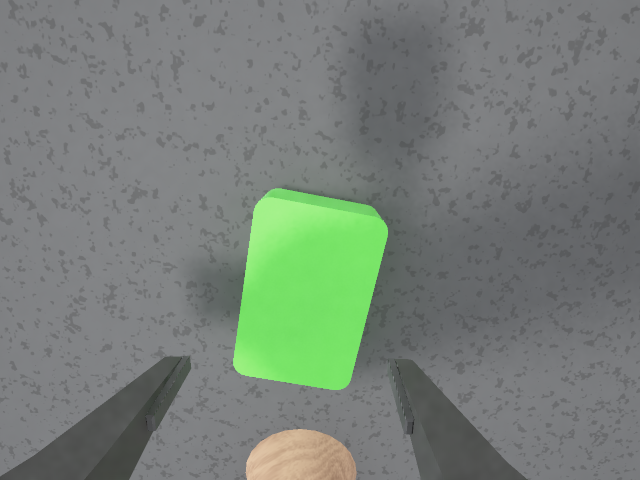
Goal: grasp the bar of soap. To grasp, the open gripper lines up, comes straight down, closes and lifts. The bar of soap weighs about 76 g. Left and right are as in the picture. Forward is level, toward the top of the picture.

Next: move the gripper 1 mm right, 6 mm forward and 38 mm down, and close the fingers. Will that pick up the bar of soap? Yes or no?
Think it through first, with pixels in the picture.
Open fingertips: (225, 292) and (374, 293)
Their height above the table: 17 mm
Way in: clear.
The fingers overlap it by 6 mm from their tips.
Width at the pads: 52 mm
Once gripped, the pads press on it about 10° from head-on.
Weight: about 76 g
Center of mass: (307, 289), 1 mm horizontally from the middle of where it's gripped
The pads can hold that.
Answer: Yes

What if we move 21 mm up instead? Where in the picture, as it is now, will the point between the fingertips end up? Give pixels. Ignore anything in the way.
(281, 414)

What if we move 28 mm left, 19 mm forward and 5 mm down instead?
(201, 303)
